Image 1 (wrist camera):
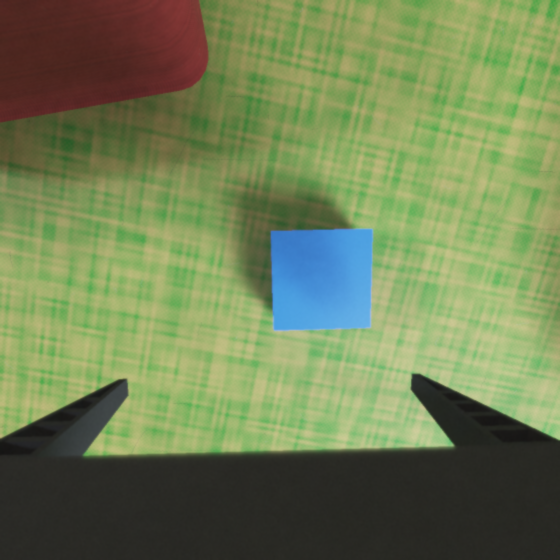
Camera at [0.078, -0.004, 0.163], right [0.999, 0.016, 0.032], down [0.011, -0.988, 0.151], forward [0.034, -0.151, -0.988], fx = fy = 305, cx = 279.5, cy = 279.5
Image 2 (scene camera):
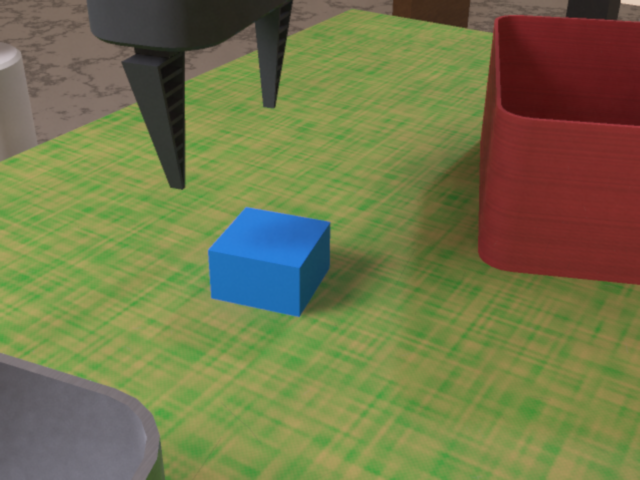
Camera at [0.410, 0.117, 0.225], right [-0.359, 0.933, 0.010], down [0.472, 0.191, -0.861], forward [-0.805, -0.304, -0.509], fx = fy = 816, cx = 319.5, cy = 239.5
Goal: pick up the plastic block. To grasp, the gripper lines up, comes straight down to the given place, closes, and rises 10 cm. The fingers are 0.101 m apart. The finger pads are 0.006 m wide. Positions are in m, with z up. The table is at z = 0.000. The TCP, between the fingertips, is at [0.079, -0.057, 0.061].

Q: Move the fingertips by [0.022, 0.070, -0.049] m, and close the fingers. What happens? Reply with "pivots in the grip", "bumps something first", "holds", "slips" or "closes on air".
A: closes on air
